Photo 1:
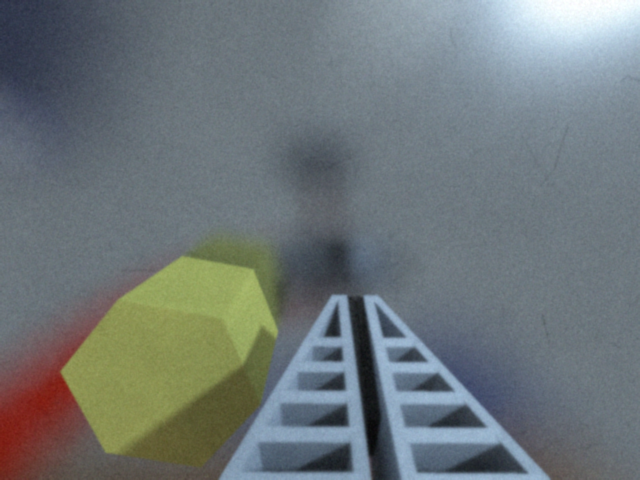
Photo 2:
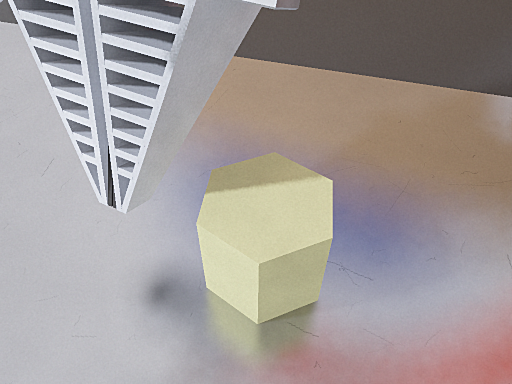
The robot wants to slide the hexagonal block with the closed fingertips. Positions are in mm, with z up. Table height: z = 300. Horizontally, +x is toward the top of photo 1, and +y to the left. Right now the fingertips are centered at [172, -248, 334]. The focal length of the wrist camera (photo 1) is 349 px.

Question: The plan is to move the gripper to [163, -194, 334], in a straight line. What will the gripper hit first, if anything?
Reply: The hexagonal block

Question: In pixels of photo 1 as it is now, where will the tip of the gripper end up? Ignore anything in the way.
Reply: [155, 345]

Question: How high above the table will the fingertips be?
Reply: 34 mm
